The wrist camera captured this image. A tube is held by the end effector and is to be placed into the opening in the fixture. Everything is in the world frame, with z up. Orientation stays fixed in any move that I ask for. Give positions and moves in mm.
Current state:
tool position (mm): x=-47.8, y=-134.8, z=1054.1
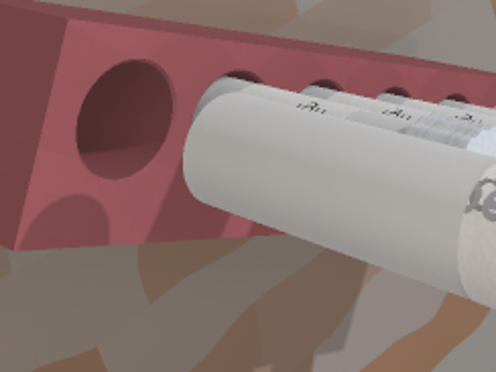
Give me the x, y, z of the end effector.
x=-47.8, y=-134.8, z=1054.1
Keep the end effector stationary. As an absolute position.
x=-47.8, y=-134.8, z=1054.1
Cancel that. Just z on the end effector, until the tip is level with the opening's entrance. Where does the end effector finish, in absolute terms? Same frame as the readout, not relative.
x=-47.8, y=-134.8, z=1029.8
